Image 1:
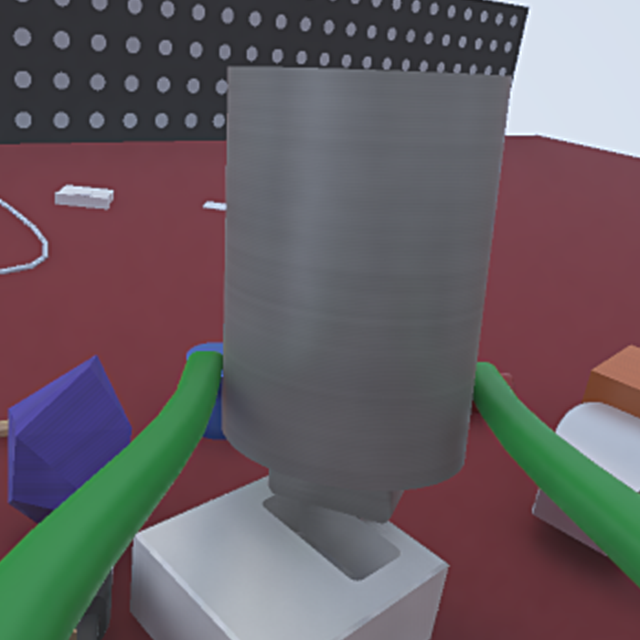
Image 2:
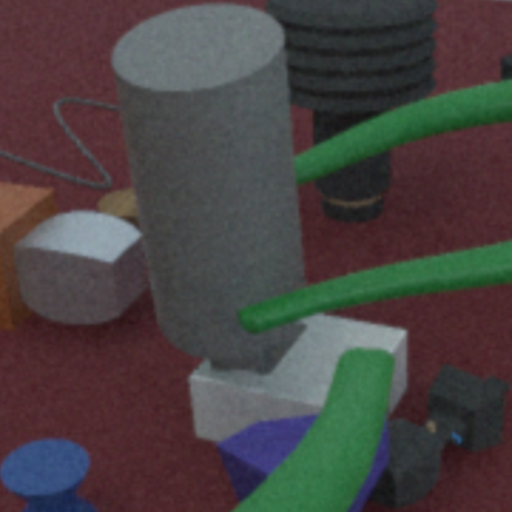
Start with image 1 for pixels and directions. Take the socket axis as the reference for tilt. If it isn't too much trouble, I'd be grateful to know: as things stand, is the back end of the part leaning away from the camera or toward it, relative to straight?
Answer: Away

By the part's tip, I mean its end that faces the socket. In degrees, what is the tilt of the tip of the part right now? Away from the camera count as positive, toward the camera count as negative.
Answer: -4.0°

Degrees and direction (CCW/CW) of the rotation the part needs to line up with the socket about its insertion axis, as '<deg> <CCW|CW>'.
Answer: 24.1 CW

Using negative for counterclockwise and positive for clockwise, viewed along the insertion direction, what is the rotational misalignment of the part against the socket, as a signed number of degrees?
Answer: -24.1°

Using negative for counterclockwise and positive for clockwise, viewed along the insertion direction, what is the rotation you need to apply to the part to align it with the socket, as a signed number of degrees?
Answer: +24.1°

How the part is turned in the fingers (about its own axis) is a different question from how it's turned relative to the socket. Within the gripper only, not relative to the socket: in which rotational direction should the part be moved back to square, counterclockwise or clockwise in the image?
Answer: Counterclockwise

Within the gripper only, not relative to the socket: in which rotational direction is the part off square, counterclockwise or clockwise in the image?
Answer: Clockwise

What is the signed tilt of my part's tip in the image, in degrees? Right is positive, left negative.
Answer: 5.2°

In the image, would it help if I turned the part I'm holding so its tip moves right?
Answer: No

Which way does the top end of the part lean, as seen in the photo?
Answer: Left

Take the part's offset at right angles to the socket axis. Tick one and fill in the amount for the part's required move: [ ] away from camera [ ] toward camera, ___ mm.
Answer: Toward camera, 7 mm

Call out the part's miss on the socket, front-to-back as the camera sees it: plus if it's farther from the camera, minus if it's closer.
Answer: +7 mm

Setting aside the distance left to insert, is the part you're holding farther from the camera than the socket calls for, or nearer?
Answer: Farther
